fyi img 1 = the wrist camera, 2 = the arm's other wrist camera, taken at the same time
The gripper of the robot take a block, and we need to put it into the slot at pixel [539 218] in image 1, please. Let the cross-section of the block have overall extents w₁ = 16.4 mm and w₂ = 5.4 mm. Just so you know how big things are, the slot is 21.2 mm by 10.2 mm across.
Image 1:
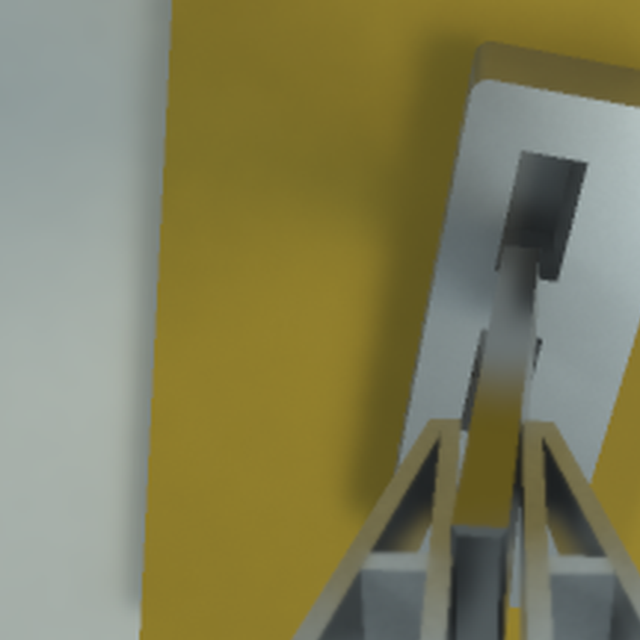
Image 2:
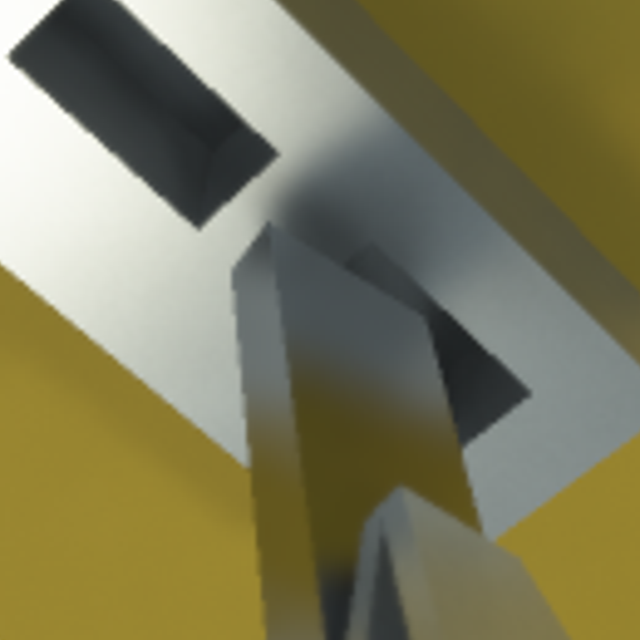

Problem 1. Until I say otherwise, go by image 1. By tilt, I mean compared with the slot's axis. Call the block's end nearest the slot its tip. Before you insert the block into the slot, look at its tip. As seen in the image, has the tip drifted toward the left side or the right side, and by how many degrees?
The right side, 4 degrees
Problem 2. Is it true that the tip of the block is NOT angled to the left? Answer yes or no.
yes
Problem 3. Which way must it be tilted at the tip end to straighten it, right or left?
left
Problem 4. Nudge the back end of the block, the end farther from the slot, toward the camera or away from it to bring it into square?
Away from it
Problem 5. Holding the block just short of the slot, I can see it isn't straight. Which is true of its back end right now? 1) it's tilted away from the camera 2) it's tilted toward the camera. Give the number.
2
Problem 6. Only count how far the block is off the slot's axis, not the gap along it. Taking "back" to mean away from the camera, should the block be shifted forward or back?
forward
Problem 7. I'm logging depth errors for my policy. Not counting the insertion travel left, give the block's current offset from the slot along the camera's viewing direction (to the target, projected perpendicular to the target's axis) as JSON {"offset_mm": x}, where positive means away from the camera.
{"offset_mm": 10.7}
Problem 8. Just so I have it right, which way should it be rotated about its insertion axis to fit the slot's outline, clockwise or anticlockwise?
Clockwise
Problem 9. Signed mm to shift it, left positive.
-3.4 mm
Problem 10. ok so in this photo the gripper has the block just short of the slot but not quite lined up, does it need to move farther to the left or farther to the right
farther to the right
